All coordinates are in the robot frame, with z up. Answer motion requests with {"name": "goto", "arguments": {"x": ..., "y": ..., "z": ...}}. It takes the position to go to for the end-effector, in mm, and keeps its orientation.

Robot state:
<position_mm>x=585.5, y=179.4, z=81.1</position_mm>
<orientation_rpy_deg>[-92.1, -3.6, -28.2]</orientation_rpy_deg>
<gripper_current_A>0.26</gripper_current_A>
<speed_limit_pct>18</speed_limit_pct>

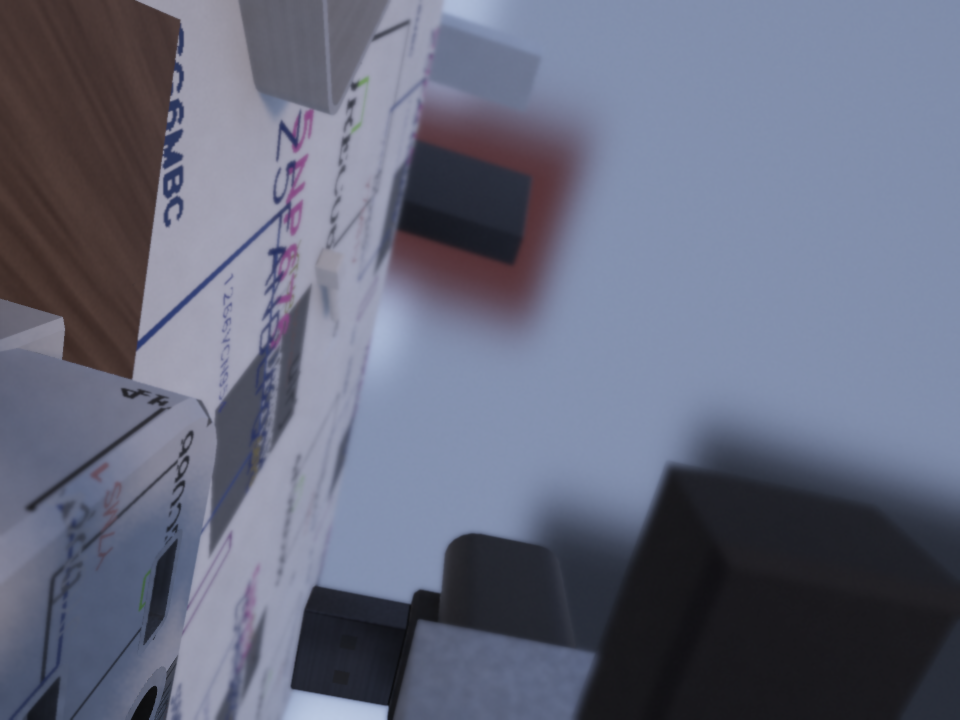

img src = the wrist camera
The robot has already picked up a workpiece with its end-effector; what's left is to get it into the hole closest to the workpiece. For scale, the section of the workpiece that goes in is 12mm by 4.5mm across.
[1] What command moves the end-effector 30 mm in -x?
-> {"name": "goto", "arguments": {"x": 555.5, "y": 179.4, "z": 81.1}}

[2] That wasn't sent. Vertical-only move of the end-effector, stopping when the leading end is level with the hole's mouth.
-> {"name": "goto", "arguments": {"x": 585.5, "y": 179.4, "z": 63.7}}
